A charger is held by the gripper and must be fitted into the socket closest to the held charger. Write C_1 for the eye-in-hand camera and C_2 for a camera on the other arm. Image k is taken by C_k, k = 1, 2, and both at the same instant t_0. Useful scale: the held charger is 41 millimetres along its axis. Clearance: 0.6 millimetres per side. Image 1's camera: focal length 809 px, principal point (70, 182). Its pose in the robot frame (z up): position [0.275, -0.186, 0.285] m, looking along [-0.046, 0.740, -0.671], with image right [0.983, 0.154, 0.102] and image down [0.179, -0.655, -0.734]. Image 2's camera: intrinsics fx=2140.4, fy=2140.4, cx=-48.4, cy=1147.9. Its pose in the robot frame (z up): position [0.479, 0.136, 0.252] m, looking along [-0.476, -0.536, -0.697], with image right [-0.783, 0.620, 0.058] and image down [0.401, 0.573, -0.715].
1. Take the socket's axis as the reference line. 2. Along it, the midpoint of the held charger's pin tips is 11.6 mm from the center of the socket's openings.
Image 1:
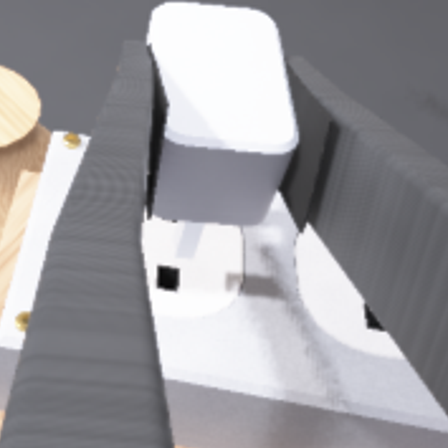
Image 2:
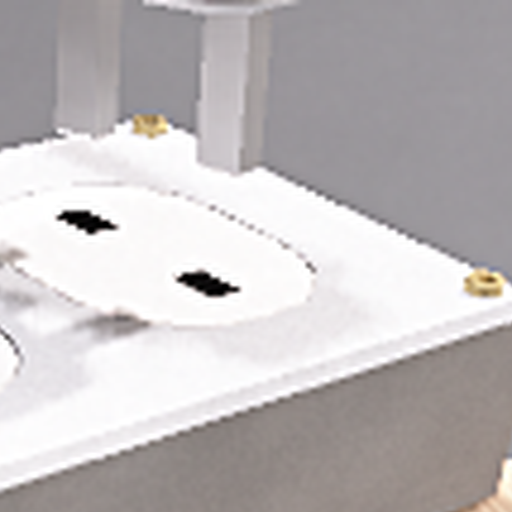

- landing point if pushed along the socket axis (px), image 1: (170, 244)
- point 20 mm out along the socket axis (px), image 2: (165, 77)

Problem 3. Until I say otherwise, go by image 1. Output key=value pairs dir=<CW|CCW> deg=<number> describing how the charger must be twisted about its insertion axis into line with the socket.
dir=CW deg=7

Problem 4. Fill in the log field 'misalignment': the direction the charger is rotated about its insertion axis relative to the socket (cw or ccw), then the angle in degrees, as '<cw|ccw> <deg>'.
ccw 7
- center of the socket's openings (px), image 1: (171, 243)

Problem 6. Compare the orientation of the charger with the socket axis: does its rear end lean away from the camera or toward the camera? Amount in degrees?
toward, 6 degrees

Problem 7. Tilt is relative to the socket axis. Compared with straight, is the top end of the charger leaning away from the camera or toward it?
Toward
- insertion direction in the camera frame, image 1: [-0.10, 0.73, 0.67]
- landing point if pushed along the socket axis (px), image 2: (143, 251)
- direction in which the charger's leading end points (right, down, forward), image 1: [-0.09, 0.66, 0.74]
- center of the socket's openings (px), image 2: (144, 251)
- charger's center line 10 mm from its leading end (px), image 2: (159, 59)
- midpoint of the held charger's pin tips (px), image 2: (155, 152)
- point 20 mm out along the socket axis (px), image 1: (188, 180)
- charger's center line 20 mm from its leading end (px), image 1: (198, 146)
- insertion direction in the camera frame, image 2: [-0.06, 0.71, 0.70]
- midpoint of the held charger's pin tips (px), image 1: (180, 208)

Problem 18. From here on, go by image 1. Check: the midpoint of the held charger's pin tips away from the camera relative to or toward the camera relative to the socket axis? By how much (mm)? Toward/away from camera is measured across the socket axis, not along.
0 mm

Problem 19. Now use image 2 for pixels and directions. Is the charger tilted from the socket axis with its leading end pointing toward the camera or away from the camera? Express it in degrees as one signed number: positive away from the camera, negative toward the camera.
-4

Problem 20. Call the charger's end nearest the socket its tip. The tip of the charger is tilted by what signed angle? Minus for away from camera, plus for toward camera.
+4°
